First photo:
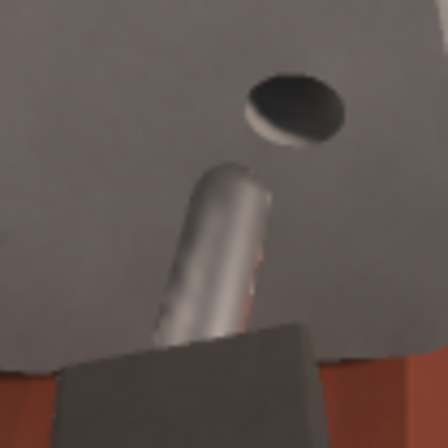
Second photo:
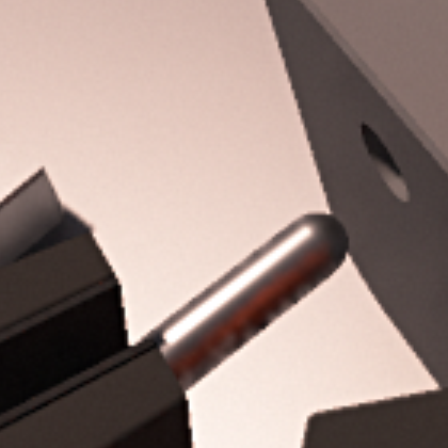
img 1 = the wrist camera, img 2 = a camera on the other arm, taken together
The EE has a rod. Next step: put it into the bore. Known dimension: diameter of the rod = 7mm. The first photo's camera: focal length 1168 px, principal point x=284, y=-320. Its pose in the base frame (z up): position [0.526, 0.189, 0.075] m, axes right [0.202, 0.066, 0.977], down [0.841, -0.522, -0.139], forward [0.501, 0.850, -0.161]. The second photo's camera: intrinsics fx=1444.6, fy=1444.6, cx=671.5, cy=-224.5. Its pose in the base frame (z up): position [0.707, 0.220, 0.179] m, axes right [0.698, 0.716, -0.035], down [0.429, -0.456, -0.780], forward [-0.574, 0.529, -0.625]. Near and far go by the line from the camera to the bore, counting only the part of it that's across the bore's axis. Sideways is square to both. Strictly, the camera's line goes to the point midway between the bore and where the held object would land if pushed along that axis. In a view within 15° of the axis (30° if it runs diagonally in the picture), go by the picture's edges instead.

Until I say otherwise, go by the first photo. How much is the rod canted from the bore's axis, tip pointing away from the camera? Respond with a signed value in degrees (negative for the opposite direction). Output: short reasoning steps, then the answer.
Tip at x=237, y=171
10 mm back along its center line: x=213, y=275
If it were straight, that would be at x=222, y=271
The difference has a component of 6.1 px further from the camera
At about 7.87 px/mm, that's 6.1 / 7.87 = 0.8 mm
Its back end leans asin(0.8 / 10) = 5° that way, so its tip points nearer to the camera
Answer: -5
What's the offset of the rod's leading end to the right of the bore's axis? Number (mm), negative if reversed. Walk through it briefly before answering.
Tip at x=237, y=171, bore at x=295, y=111
Gap along the axis ≈ 6.3 mm
Pushed straight in, it lands at x=245, y=117
Its miss has a component of 48.9 px to the left
Scale that way ≈ 10.62 px/mm
Offset = 48.9 / 10.62 = 4.6 mm
Answer: -4.6
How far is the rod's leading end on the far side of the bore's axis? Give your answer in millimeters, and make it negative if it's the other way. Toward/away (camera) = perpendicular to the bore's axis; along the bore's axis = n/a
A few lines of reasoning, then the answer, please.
The first photo: tip at x=237, y=171, bore at x=295, y=111
The second photo: tip at x=341, y=225, bore at x=384, y=162
Let g be the gap along the axis, d the offset away from the first photo's camera, and s the offset to the right in the first photo
s ≈ -4.6 mm
In the first photo it looks 5.7 mm out along the axis: 0.74 g + 0.68 d + 0.02 s = 5.7
In the second photo it looks 6.9 mm out along the axis: 0.98 g - 0.07 d - 0.19 s = 6.9
Solving: g = 6.3 mm, d = 1.7 mm
Answer: +1.7
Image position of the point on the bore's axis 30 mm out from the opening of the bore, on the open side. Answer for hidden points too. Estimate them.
x=263, y=438
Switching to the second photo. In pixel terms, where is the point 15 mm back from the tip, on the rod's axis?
x=218, y=321
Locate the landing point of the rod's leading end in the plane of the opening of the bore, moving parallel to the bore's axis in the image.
x=392, y=192
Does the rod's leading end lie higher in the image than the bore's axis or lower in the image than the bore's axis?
Lower
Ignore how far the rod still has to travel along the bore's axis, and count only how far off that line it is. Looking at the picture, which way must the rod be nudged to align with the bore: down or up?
Up
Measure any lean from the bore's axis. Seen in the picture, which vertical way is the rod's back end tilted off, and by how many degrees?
Down, 6°
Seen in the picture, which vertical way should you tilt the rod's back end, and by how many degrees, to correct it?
Up, 6°
